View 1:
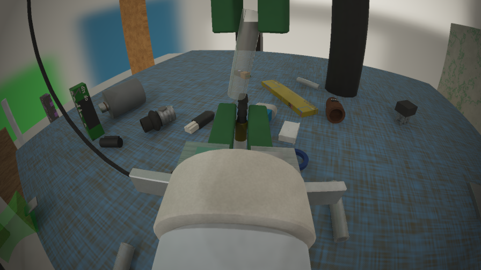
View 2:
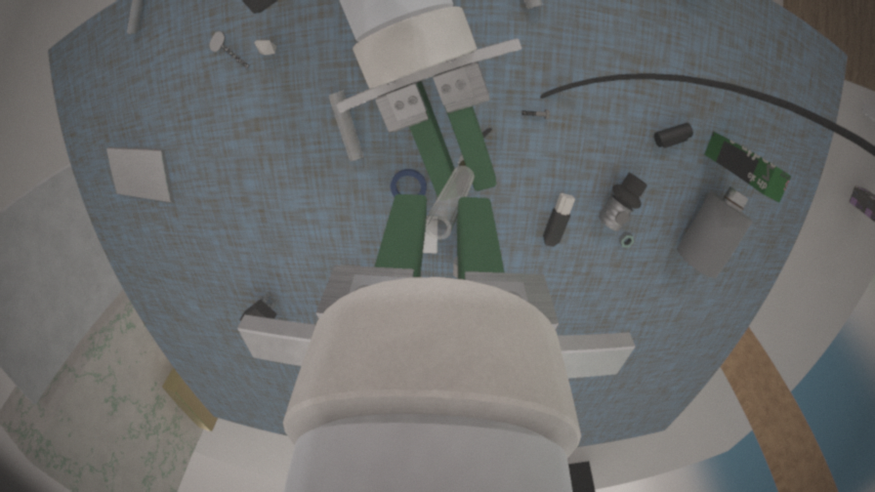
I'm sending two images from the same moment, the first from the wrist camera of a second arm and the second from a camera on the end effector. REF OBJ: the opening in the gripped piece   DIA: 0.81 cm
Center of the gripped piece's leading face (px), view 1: (236, 95)
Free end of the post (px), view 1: (243, 94)
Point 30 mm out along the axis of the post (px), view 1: (246, 52)
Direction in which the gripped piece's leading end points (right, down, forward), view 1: [-0.18, 0.78, 0.60]
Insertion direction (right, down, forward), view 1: [-0.05, 0.83, 0.55]
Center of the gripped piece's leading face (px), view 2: (463, 175)
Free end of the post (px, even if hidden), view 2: (462, 191)
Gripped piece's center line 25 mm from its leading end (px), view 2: (453, 195)
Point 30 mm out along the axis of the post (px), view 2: (458, 219)
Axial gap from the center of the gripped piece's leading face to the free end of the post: 4 mm
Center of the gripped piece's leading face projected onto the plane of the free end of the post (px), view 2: (463, 172)
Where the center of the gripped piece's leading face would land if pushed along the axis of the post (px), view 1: (236, 100)
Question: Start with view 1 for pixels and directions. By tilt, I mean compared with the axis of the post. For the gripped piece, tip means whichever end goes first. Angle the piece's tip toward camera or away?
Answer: toward
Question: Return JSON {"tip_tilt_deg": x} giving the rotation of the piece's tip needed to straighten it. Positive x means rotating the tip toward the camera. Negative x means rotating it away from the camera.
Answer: {"tip_tilt_deg": 4}
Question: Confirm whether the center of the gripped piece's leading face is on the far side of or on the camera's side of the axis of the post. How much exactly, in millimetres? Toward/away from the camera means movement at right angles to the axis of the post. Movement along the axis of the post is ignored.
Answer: 11 mm to the camera's side
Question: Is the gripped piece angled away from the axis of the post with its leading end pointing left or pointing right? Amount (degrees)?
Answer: 7° left
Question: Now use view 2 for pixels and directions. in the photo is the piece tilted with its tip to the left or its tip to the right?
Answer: right
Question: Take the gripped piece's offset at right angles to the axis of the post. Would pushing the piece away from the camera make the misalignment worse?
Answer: No
